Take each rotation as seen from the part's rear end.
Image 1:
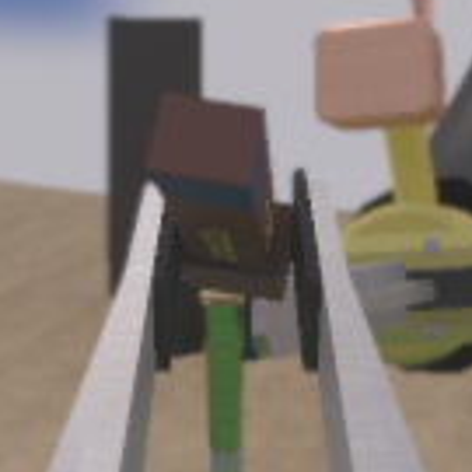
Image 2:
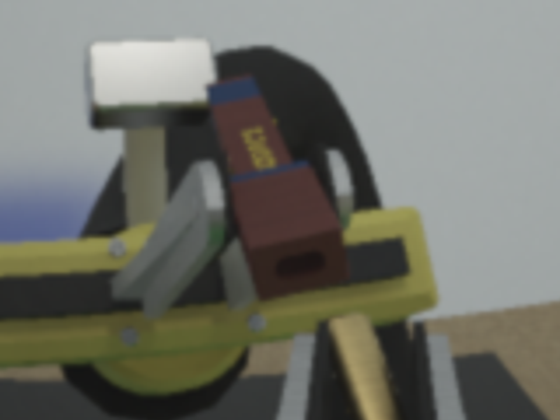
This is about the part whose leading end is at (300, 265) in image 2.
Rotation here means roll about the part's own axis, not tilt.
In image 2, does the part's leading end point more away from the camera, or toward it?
toward
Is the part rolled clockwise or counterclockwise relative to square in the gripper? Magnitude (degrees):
11° clockwise
